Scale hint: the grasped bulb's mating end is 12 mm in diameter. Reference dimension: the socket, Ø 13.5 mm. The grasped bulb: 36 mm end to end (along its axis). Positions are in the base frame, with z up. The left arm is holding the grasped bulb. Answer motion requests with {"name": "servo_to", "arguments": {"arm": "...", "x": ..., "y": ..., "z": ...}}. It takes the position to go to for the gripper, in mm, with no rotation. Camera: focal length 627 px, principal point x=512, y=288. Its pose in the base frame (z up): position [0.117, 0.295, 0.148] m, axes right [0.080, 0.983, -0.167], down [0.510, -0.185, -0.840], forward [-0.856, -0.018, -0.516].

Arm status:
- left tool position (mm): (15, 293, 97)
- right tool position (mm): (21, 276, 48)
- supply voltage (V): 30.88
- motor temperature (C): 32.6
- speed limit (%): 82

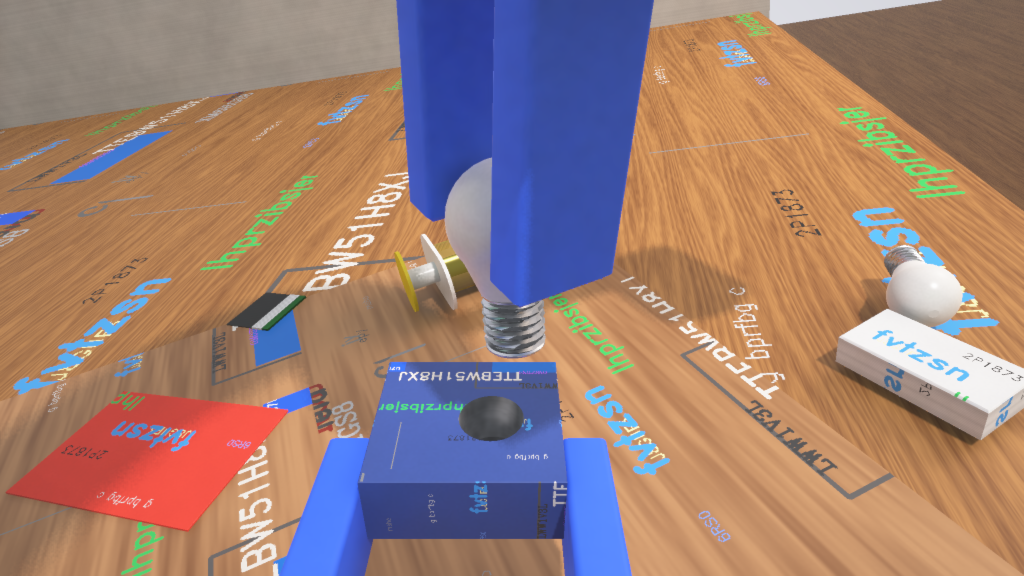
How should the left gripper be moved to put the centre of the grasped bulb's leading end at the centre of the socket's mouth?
{"name": "servo_to", "arguments": {"arm": "left", "x": 17, "y": 285, "z": 81}}
